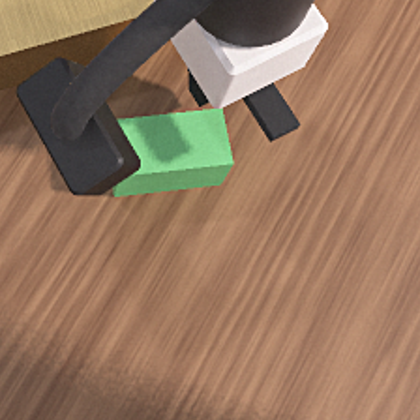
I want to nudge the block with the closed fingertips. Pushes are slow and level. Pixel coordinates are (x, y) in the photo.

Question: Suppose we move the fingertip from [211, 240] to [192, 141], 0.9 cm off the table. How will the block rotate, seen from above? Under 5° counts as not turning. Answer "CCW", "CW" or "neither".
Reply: CCW
